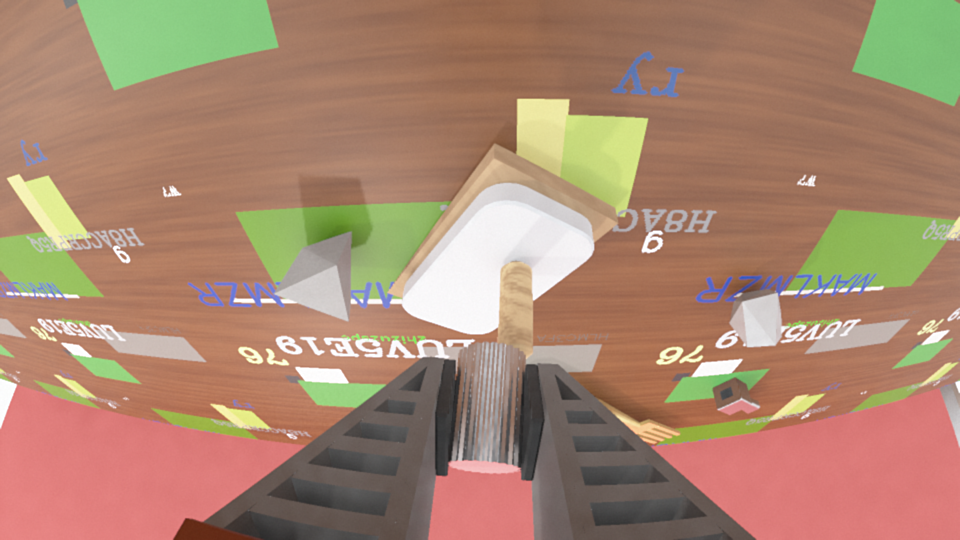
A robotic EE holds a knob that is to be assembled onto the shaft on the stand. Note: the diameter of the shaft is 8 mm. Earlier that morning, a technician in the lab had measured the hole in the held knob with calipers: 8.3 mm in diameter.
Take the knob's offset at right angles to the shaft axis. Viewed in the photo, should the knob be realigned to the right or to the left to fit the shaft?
Right

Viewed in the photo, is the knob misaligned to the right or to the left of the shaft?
Left

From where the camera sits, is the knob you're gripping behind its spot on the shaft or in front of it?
In front

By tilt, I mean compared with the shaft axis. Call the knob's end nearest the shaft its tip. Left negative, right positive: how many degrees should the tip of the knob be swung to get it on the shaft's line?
-1.6°

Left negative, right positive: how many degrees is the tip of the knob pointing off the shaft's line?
1.6°
